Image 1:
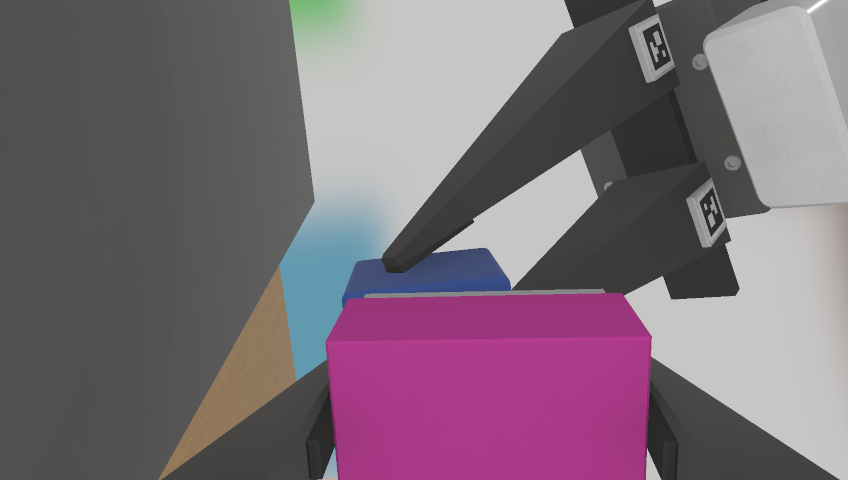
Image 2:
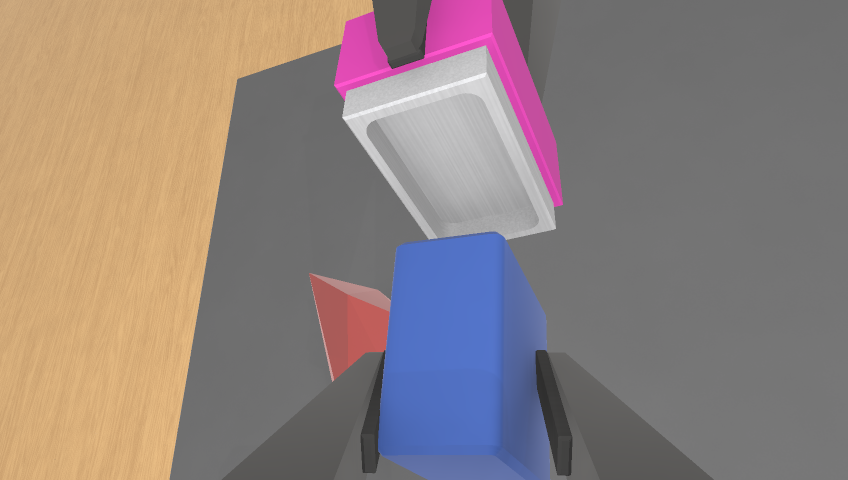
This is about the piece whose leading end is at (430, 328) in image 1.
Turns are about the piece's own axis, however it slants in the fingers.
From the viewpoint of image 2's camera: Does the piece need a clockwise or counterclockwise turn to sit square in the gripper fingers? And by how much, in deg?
18° clockwise
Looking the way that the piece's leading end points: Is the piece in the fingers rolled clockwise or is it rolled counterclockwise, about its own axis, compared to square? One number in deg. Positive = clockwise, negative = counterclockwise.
-18
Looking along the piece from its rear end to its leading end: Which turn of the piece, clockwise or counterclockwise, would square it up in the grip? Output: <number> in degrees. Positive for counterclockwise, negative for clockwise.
-18
